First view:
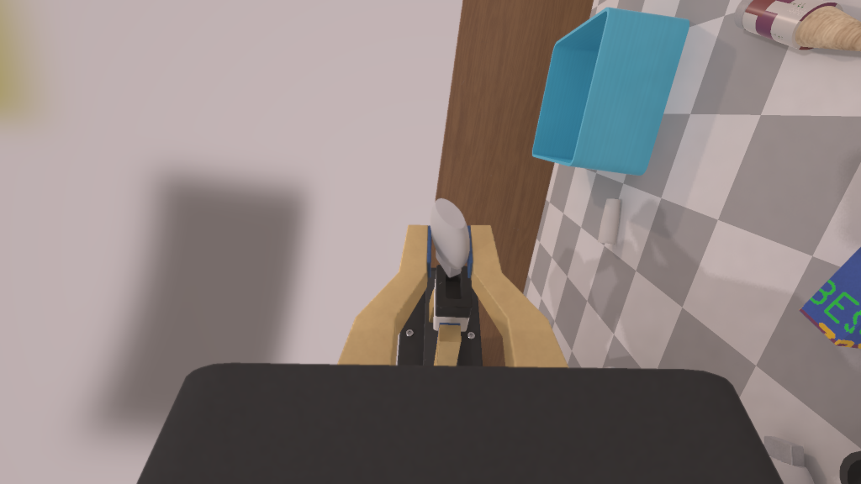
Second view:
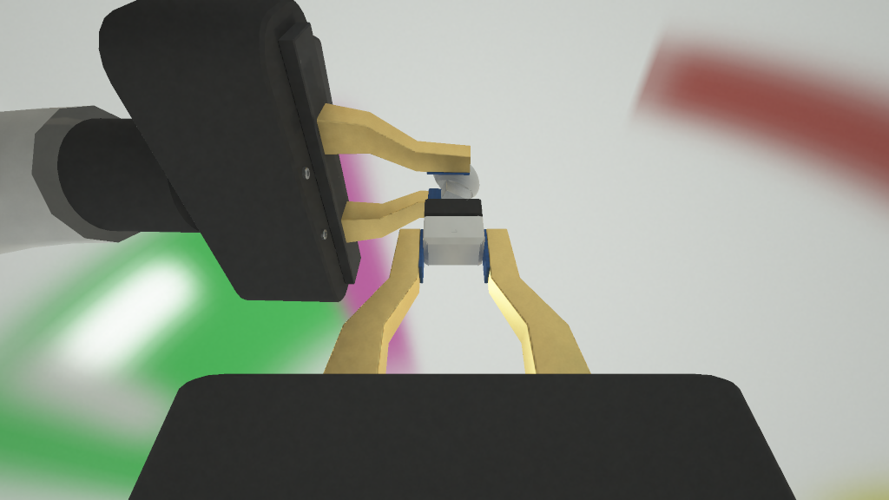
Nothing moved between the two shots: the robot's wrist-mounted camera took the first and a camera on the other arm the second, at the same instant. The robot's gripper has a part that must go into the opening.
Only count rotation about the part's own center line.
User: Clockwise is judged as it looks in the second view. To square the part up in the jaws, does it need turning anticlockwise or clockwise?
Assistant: Anticlockwise
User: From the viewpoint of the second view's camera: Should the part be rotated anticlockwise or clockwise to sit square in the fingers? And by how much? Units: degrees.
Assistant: 27.3° anticlockwise
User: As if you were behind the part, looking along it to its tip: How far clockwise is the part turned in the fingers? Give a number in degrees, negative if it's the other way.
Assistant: -27.3
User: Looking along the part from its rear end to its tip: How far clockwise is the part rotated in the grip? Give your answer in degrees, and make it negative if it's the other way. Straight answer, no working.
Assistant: -27.3
